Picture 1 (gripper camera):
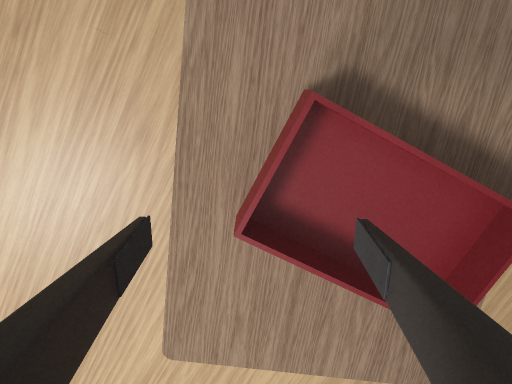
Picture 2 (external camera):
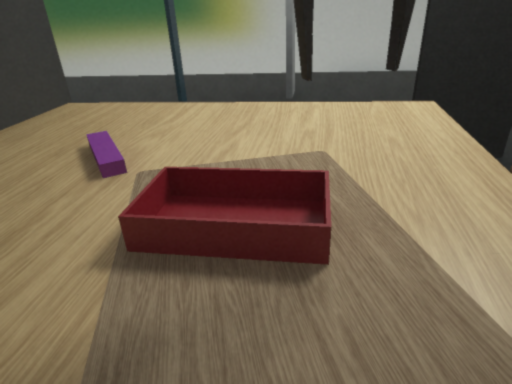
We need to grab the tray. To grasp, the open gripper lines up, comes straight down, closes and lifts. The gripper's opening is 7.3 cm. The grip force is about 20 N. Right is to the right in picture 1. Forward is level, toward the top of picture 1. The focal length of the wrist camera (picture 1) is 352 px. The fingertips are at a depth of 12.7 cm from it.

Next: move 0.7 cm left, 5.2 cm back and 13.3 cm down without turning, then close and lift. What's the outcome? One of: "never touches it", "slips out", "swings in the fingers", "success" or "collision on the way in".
success

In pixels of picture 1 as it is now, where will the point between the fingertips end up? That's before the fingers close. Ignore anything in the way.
[244, 223]

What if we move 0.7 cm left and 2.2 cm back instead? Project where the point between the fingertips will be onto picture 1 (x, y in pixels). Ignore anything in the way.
[235, 286]

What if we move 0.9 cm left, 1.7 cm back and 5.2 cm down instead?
[236, 220]

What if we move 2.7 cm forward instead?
[253, 158]

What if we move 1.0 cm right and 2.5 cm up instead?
[285, 267]
